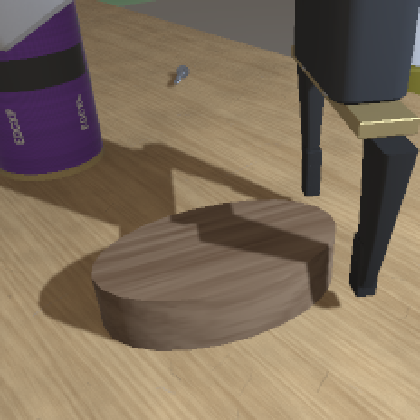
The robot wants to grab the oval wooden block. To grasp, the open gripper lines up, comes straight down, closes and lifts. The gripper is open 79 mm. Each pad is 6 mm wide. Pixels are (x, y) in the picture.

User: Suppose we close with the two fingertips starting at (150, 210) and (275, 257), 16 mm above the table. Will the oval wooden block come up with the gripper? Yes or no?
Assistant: No
